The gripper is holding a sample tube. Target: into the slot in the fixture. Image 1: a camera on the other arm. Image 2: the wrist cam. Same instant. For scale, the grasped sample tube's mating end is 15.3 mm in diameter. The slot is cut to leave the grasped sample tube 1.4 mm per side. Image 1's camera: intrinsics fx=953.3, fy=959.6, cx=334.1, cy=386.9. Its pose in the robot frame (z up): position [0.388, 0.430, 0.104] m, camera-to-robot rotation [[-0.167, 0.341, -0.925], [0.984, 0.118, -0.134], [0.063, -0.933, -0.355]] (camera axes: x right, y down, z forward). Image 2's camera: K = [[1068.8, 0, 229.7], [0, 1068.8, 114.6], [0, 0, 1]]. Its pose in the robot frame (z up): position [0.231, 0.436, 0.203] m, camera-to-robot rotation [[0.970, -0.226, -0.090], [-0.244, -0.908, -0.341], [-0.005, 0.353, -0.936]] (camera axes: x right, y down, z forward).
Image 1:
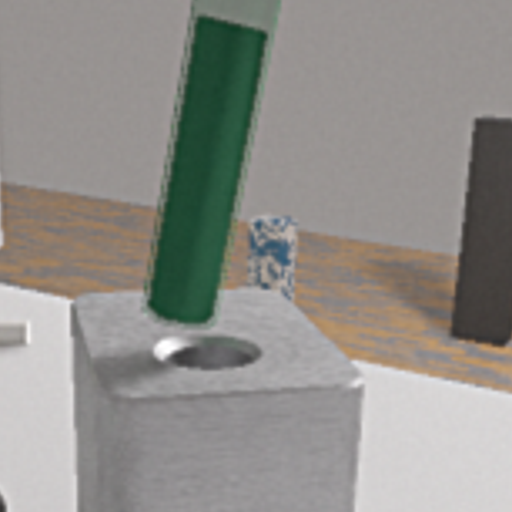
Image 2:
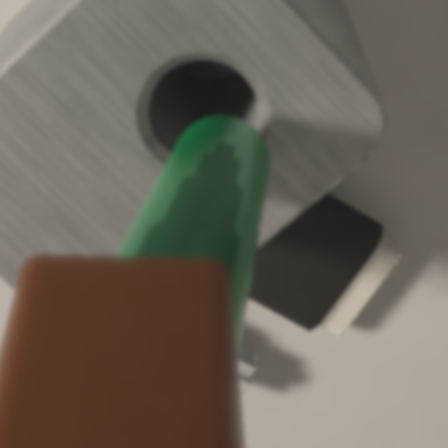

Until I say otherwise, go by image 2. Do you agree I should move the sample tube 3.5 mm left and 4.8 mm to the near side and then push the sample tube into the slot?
No. Tilt the sample tube's rear end 5° right and 8° to the far side, pivoting on its tip. Then make that move, and guide it straight in.

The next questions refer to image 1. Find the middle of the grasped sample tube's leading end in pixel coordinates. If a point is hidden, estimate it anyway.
(179, 317)

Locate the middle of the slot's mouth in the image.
(208, 351)

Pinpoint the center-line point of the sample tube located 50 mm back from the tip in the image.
(226, 57)

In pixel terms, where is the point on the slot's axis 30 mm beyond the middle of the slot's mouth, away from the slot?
(211, 201)

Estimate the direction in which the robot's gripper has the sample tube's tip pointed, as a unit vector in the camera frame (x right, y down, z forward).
[-0.23, 0.91, 0.34]

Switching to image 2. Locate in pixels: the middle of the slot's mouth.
(203, 116)

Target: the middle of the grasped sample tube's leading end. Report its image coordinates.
(222, 161)

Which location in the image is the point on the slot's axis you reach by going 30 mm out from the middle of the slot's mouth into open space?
(196, 194)

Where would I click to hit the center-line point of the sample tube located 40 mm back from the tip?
(193, 245)

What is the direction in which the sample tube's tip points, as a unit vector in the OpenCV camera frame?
[0.08, -0.21, 0.97]

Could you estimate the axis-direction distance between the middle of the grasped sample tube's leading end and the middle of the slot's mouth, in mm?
6.9 mm

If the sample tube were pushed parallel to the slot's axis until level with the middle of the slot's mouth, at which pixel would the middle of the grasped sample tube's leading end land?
(223, 144)

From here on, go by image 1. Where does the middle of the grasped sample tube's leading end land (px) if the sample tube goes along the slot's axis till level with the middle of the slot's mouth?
(178, 351)
